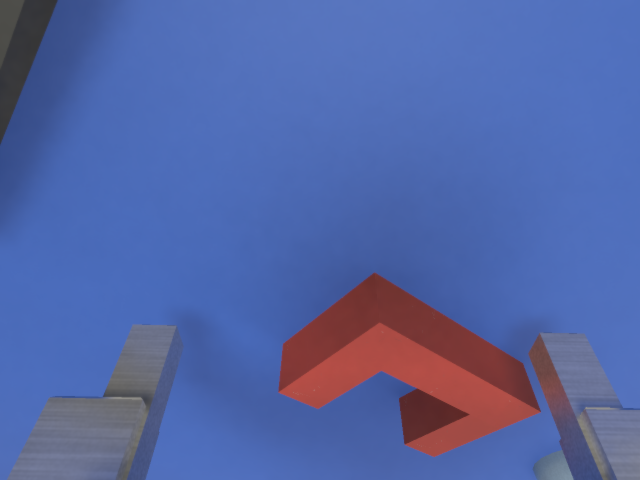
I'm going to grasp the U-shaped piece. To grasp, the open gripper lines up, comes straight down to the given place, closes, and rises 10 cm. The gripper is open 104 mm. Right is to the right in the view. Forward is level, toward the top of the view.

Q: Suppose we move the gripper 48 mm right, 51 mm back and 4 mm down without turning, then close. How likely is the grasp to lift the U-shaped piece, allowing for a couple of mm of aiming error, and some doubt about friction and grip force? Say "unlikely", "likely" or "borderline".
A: likely

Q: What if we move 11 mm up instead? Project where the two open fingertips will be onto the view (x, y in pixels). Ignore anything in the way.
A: [170, 367] and [546, 375]

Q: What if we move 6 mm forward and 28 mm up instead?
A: [145, 417] and [582, 427]
